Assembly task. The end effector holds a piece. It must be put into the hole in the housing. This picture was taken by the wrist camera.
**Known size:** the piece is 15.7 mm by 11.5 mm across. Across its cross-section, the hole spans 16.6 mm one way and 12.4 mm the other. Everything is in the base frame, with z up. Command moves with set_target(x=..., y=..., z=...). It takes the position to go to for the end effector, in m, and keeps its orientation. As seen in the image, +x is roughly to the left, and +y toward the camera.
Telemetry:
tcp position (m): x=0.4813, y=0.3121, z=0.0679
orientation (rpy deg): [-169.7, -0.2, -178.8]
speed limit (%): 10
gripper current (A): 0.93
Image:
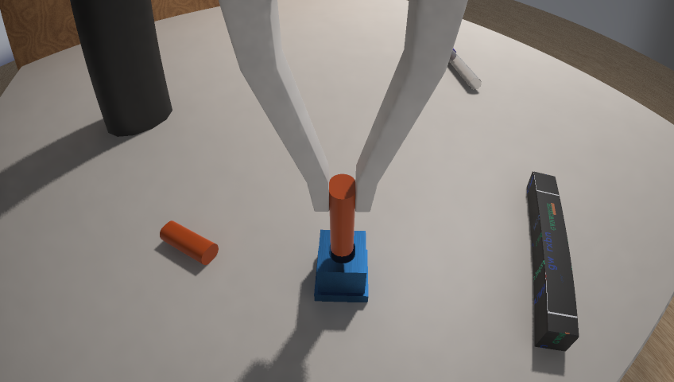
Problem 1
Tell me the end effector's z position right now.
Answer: 0.0679
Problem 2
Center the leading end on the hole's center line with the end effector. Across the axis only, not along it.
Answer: set_target(x=0.4811, y=0.3077, z=0.0679)
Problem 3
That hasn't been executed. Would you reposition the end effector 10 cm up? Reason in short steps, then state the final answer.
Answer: Now at x=0.4813, y=0.3121, z=0.0679
Move by x=0.0000, y=0.0000, z=0.1000
x: 0.4813 + 0.0000 = 0.4813
y: 0.3121 + 0.0000 = 0.3121
z: 0.0679 + 0.1000 = 0.1679
Final answer: set_target(x=0.4813, y=0.3121, z=0.1679)
